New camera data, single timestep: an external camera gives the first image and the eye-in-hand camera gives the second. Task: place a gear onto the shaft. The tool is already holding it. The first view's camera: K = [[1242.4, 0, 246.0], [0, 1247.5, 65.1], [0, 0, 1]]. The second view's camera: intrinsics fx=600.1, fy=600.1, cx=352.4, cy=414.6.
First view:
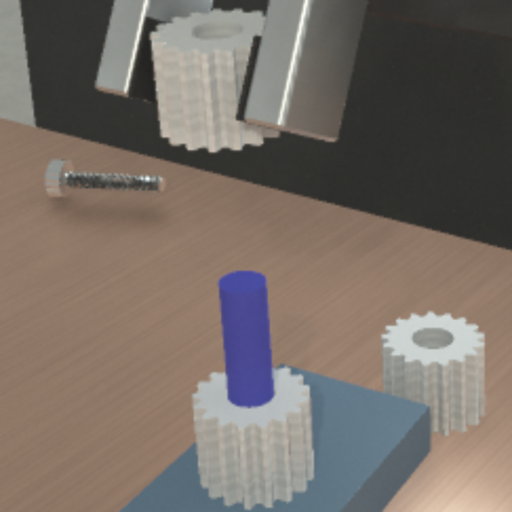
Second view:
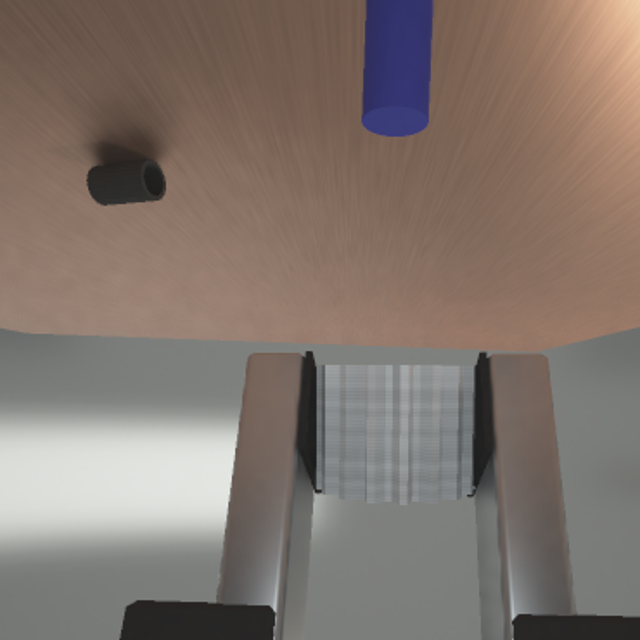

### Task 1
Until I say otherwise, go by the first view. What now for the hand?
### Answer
Tilt the gear's back end 3° away from the viewer, pivoting on its leading end. Move the gear 1.2 mm to the right and 4.1 mm away from the viewer. Then slide it straight on.
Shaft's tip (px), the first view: [242, 281]
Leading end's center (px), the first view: [224, 124]
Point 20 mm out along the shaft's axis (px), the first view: [235, 195]
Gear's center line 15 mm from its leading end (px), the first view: [218, 54]
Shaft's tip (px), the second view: [395, 122]
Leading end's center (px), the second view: [395, 365]
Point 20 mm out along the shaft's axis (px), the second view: [390, 252]
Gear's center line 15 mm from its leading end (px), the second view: [394, 456]
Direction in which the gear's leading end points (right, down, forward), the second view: [0.01, -1.00, -0.08]
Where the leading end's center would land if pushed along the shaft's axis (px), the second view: [404, 133]
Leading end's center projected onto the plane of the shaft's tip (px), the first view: [237, 291]
